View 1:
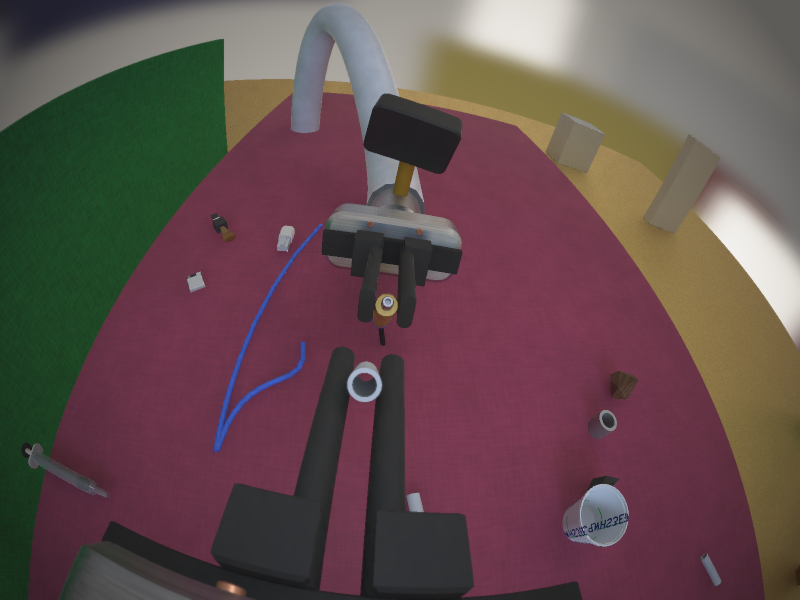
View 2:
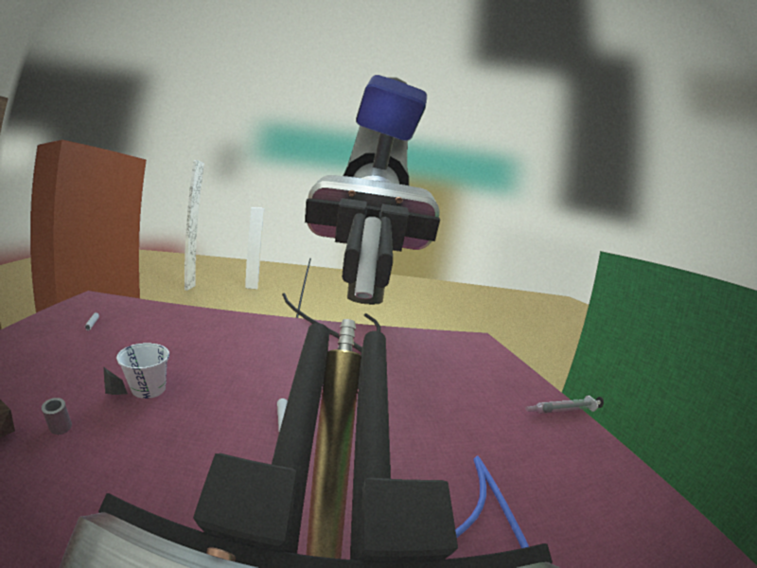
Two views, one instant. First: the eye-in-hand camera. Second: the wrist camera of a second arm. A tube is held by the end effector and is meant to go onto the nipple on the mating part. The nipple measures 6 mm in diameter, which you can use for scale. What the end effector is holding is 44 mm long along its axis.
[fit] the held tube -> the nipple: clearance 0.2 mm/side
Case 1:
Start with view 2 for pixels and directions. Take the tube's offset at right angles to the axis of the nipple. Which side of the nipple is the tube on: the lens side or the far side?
the far side
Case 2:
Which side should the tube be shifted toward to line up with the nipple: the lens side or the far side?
the lens side
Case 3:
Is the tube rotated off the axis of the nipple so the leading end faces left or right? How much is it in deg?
0°
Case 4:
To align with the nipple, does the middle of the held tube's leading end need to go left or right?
left
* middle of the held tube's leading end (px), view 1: (366, 372)
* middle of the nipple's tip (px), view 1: (388, 301)
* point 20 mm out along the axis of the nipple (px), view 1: (390, 294)
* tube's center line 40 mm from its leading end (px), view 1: (364, 383)
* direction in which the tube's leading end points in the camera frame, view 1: [-0.11, 0.13, 0.99]
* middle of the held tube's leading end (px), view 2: (363, 295)
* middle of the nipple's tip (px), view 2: (348, 321)
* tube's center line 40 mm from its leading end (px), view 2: (372, 227)
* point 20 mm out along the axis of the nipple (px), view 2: (355, 272)
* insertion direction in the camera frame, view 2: [-0.09, 0.92, -0.39]
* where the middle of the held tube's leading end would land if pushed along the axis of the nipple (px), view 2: (358, 342)
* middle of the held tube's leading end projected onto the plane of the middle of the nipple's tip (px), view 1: (366, 369)
